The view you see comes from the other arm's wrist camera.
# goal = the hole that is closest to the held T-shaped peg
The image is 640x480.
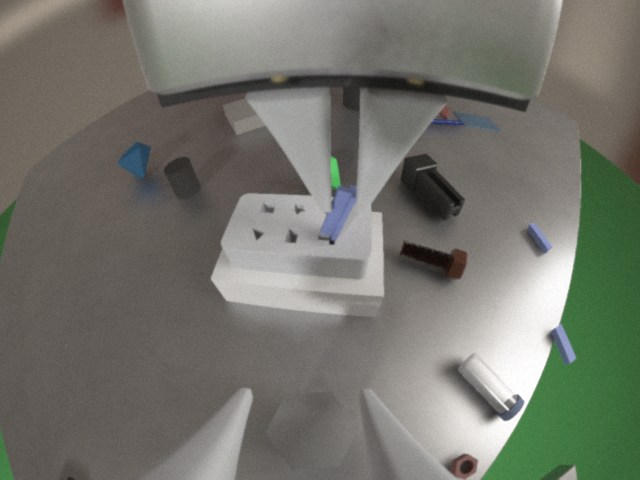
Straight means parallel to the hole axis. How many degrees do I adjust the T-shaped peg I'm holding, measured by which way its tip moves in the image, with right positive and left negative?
17°

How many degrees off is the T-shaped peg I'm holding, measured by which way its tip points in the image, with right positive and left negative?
-17°

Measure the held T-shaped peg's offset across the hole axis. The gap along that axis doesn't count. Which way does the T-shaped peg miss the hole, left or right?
right

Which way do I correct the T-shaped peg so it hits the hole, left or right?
left

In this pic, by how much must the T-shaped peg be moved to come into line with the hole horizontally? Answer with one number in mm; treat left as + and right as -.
+0.8 mm
